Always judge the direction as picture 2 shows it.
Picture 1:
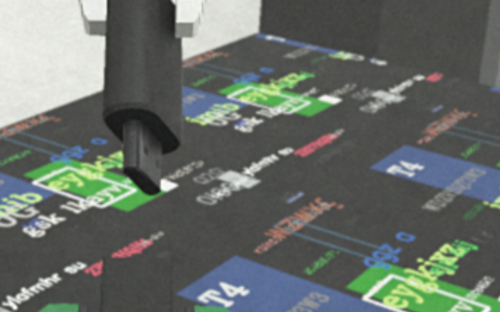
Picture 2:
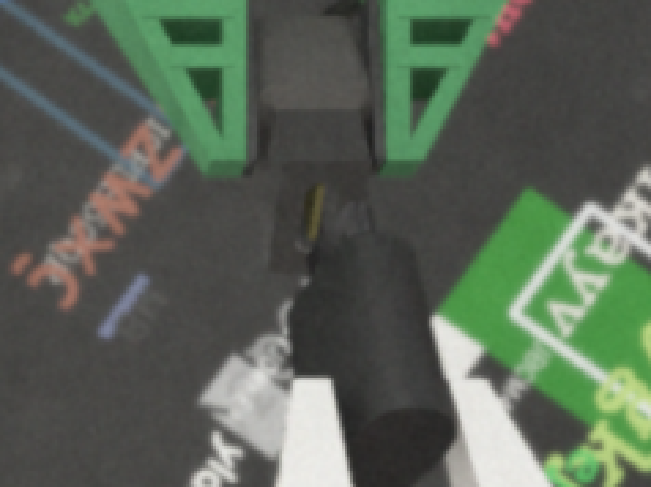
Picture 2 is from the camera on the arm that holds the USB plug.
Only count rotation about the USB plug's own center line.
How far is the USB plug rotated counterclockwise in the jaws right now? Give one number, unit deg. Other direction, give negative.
-24

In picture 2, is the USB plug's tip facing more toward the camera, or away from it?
away

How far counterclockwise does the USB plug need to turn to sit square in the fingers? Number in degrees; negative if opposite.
+24
